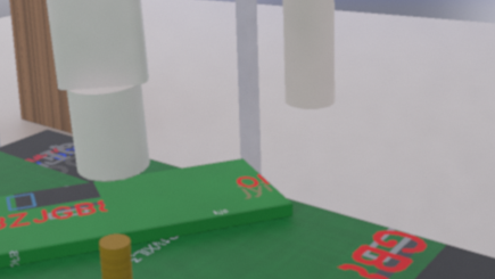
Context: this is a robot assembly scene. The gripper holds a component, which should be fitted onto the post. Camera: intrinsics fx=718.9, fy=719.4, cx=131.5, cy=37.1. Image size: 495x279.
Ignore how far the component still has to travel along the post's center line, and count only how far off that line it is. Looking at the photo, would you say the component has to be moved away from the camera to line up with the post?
Yes
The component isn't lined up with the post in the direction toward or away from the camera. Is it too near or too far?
Too near
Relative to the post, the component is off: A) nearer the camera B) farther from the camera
A
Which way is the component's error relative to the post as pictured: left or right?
Right
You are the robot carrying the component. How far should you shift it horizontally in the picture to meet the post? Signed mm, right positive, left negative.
-1.0 mm
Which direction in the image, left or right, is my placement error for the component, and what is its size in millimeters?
Right, 1.0 mm
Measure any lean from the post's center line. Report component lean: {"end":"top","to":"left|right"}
{"end":"top","to":"left"}
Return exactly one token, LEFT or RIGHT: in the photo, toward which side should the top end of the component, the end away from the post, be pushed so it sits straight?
RIGHT
